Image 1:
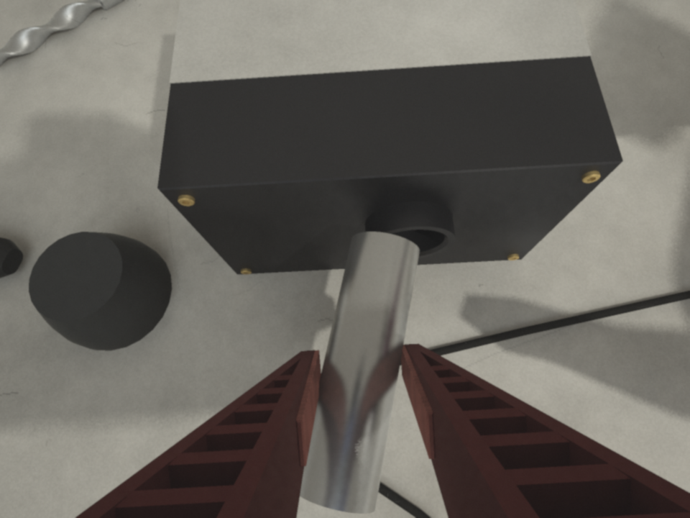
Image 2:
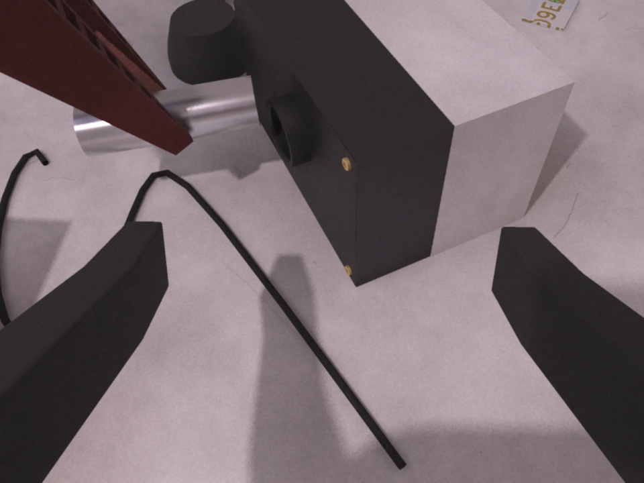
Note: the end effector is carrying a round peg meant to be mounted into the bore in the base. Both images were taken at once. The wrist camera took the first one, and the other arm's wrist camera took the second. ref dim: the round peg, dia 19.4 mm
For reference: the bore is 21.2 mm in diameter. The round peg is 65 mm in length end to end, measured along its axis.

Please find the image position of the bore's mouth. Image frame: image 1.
(410, 244)
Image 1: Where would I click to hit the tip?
(385, 245)
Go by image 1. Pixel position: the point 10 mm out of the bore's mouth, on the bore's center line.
(413, 275)
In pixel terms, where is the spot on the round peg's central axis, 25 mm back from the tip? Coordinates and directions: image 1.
(367, 333)
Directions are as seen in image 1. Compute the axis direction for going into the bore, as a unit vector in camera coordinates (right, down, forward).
[-0.04, -0.94, 0.34]
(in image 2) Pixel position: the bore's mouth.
(278, 134)
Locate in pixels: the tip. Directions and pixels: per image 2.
(255, 101)
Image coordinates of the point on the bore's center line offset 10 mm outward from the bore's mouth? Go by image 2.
(254, 142)
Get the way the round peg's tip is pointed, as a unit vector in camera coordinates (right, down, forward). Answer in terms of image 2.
[0.98, -0.18, 0.04]
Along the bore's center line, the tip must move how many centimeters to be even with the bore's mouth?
0.44 cm
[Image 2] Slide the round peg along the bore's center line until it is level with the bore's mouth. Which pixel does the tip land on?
(266, 97)
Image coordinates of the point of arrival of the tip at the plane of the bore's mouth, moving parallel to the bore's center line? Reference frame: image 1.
(384, 231)
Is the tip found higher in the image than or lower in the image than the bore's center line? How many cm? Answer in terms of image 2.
Higher, 1.44 cm
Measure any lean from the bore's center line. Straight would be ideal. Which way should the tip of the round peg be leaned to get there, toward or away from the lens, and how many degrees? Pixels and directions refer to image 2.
Away from the lens, 12°
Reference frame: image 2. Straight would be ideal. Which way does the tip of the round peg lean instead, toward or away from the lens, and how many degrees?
Toward the lens, 12°
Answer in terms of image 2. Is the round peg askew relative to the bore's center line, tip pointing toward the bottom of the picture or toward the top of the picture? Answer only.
Down
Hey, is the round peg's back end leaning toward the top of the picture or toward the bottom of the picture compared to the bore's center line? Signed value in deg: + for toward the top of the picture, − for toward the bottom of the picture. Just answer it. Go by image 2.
9
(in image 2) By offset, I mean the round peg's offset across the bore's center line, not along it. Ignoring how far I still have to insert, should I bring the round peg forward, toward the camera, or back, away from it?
I should bring it back.
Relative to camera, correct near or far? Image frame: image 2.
Far
